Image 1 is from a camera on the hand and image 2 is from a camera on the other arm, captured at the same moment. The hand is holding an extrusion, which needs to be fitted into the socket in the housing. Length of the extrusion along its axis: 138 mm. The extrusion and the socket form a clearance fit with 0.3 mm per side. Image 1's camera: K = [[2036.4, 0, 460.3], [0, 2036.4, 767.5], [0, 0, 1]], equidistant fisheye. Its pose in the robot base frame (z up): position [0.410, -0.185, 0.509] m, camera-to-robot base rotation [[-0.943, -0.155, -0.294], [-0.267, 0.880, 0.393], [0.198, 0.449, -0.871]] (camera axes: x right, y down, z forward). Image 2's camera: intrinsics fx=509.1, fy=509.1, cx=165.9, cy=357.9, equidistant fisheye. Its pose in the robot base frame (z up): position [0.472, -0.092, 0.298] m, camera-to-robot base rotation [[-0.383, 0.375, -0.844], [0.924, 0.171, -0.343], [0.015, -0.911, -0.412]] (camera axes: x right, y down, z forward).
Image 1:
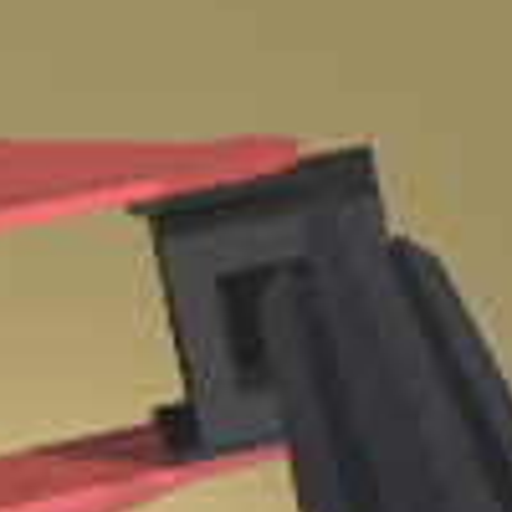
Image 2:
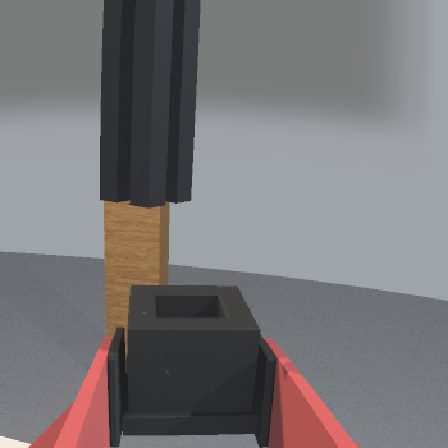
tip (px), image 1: (347, 279)
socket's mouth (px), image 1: (290, 323)
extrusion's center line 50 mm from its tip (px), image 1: (399, 421)
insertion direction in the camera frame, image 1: [-0.15, -0.46, 0.87]
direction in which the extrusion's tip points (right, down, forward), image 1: [-0.15, -0.48, 0.87]
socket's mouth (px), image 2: (189, 304)
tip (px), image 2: (145, 199)
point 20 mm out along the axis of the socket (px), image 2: (192, 220)
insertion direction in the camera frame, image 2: [-0.02, 0.89, 0.45]
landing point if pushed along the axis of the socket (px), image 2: (145, 294)
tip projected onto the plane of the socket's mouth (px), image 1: (328, 235)
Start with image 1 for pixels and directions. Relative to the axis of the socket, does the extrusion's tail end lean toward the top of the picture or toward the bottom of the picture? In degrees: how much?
down, 1°
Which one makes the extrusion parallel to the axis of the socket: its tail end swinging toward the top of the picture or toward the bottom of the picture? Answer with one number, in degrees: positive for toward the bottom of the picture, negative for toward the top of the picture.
-1
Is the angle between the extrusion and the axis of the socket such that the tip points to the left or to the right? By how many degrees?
0°
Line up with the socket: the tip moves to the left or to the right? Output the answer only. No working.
left
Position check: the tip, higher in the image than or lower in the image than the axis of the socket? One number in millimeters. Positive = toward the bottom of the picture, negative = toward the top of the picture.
-11.2
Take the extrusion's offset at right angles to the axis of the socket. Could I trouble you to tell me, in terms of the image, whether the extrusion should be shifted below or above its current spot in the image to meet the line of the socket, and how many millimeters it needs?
Below, 11.2 mm
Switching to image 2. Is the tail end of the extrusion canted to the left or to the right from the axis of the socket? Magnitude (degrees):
right, 1°
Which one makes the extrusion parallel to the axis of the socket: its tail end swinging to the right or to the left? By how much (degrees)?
left, 1°
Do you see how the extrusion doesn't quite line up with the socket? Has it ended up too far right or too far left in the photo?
It's ended up too far left.
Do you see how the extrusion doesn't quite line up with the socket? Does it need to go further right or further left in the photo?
It needs to go further right.
